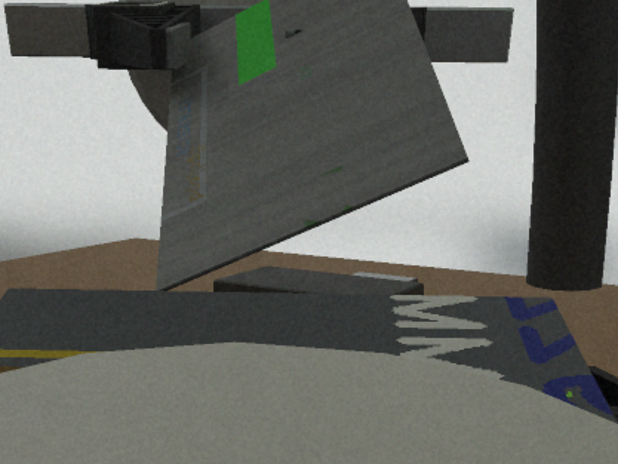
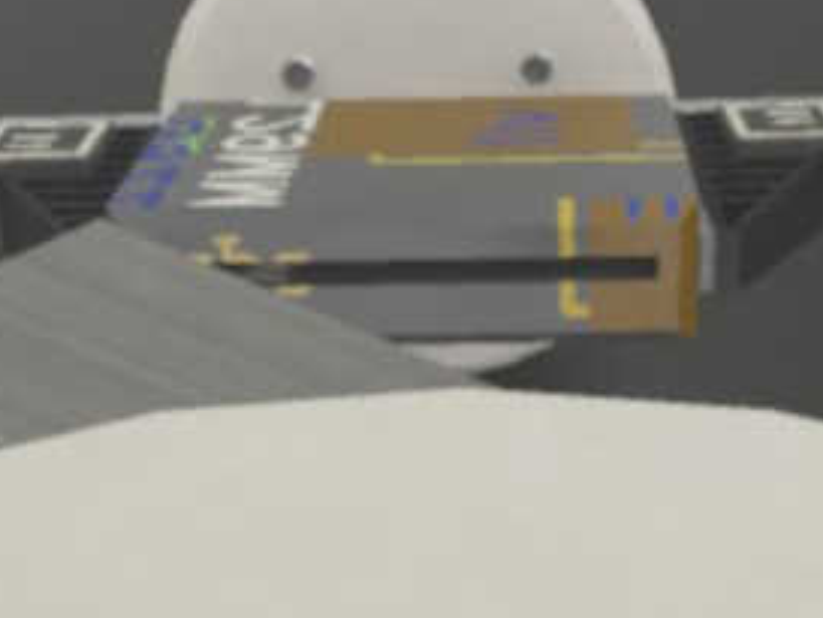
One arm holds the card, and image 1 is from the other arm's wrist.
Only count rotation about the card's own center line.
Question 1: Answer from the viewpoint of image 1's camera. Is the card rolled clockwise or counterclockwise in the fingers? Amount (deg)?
24.8 deg counterclockwise
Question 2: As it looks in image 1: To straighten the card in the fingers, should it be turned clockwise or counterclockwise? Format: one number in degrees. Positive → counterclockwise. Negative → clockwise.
-24.8
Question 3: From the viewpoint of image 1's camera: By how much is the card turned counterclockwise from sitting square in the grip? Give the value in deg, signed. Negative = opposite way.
24.8
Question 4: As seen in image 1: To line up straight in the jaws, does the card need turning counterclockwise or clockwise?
Clockwise
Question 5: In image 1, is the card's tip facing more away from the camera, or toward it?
Toward
